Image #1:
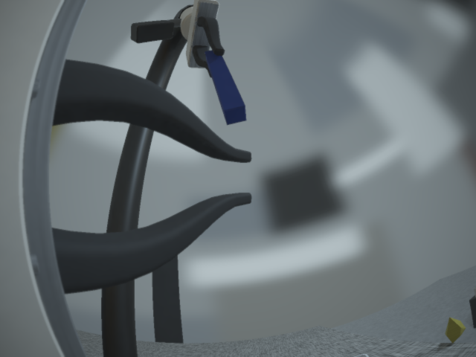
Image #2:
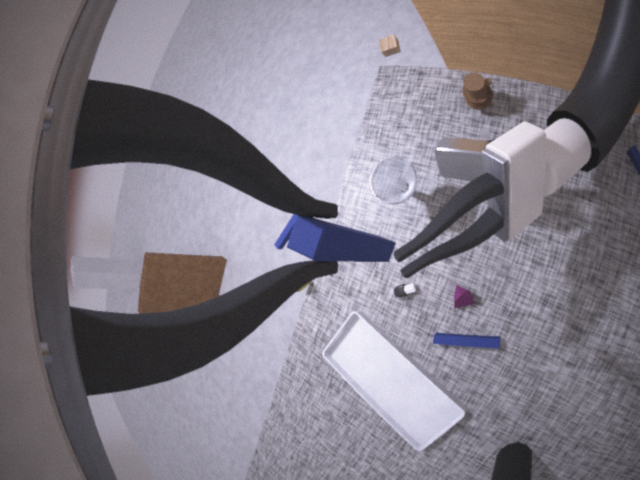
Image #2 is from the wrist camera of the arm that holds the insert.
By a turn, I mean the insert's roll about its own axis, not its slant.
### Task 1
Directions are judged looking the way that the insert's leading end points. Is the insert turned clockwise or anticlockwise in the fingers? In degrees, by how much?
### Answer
clockwise, 20°
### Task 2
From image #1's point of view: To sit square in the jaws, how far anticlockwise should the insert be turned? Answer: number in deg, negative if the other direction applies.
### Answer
-20
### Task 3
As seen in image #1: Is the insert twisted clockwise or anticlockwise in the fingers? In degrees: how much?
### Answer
anticlockwise, 20°
